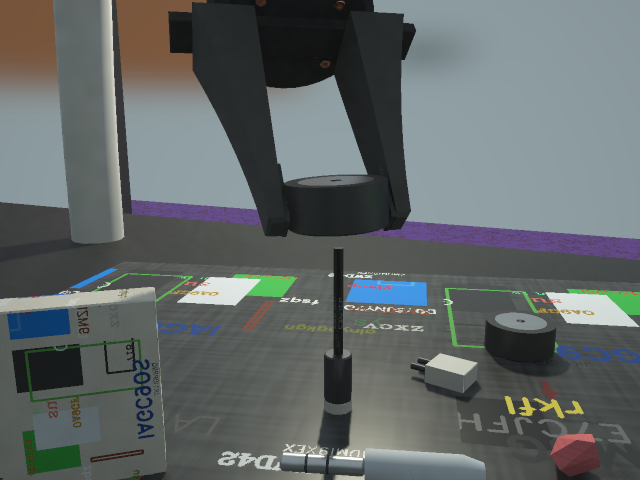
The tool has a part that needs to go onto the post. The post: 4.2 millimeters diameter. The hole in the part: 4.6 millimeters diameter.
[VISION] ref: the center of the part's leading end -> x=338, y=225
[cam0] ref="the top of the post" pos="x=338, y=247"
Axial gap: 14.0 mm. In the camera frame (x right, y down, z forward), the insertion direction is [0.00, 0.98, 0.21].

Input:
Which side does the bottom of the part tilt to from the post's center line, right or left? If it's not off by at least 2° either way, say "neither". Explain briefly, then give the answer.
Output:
Bottom at x=338, y=225
10 mm back along its center line: x=336, y=198
If it were straight, that would be at x=338, y=198
The difference has a component of 1.5 px left
At about 2.78 px/mm, that's 1.5 / 2.78 = 0.5 mm
Its tail end leans asin(0.5 / 10) = 3° that way, so its bottom points right
Final answer: right
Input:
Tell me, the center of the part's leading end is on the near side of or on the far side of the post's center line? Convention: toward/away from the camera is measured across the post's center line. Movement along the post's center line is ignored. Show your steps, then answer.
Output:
Bottom at x=338, y=225, post at x=338, y=247
Gap along the axis ≈ 14.0 mm
Pushed straight on, it lands at x=337, y=263
Its miss has a component of 15.4 px to the near side
Scale that way ≈ 0.6 px/mm
Offset = 15.4 / 0.6 = 25.7 mm
Final answer: near side
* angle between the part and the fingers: 43°
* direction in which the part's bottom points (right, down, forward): [0.05, 0.97, 0.23]
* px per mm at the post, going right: 2.4
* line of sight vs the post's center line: 77°
